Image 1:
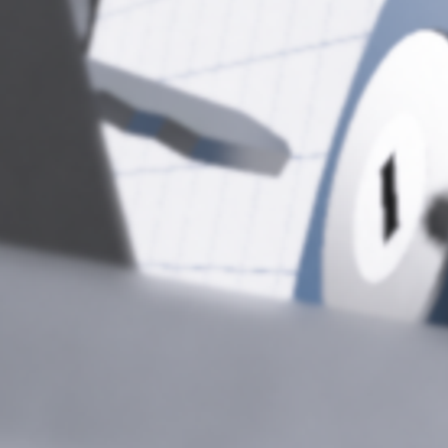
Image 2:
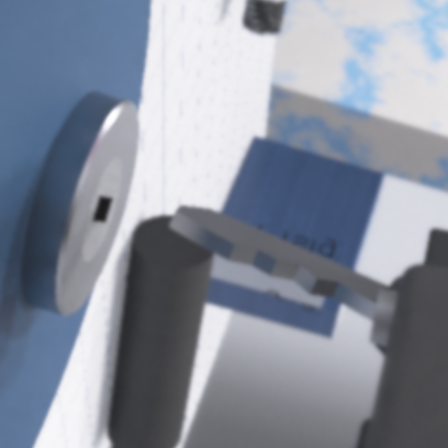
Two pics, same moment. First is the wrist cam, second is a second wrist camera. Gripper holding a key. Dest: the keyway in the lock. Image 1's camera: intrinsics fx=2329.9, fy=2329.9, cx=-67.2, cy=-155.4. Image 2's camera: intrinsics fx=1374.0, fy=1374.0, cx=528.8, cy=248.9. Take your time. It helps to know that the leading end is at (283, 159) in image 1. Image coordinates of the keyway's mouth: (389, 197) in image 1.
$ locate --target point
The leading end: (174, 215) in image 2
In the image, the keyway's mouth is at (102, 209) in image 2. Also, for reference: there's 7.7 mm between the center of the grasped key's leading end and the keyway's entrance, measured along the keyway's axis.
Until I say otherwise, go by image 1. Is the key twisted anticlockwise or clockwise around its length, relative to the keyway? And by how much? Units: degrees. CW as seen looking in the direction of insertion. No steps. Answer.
Anticlockwise, 24 degrees
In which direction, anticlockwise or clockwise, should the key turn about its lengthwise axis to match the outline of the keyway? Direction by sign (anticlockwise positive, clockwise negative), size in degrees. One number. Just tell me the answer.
-24
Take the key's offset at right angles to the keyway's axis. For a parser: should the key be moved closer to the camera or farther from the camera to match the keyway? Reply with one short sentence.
It should be moved closer to the camera.
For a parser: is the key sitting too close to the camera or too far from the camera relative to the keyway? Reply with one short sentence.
It is too far from the camera.
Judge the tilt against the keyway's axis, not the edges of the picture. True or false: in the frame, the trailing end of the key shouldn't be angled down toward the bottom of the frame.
False
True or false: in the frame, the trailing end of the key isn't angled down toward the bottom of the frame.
True
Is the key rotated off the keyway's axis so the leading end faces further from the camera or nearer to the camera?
Further
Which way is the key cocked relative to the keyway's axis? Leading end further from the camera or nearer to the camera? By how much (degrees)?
Further, 6 degrees
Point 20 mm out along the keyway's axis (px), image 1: (131, 133)
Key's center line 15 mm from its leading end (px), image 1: (101, 96)
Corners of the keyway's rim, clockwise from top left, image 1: (396, 145), (401, 228), (383, 250), (379, 168)
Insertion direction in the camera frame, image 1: [0.96, 0.25, 0.14]
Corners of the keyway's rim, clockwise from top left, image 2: (99, 195), (112, 197), (105, 222), (91, 221)
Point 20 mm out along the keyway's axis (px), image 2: (272, 257)
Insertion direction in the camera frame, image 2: [-0.96, -0.28, -0.08]
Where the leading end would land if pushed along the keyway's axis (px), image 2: (110, 197)
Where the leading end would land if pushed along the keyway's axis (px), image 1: (379, 183)
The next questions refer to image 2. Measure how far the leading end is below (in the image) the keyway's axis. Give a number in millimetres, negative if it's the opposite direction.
-1.6
